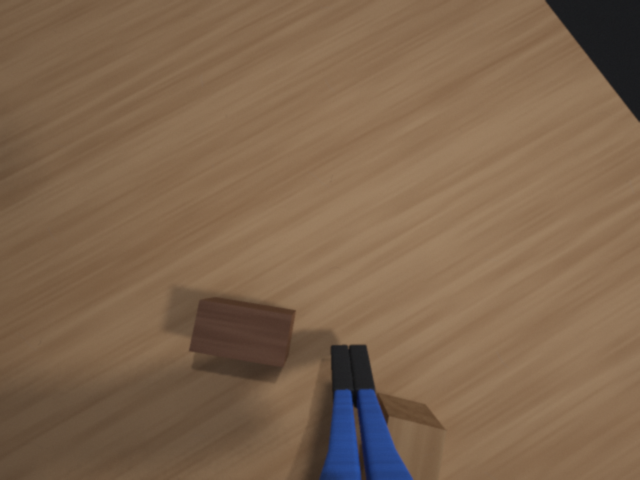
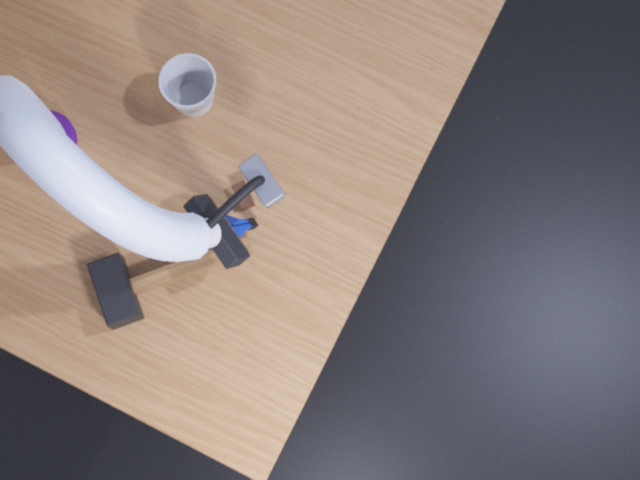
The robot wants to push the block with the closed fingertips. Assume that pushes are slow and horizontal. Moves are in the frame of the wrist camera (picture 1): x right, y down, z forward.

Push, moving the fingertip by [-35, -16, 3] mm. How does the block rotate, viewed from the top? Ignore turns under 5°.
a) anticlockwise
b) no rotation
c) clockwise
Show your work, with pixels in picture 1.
The push goes from [348, 353] to [267, 314].
In picture 1, it goes mostly left.
The center of mass is at [246, 329].
The push's line passes above the center of mass.
Pushing left, above the center of mass, turns it counterclockwise.
Answer: a

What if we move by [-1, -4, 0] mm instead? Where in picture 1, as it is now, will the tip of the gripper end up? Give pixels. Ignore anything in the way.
[346, 343]
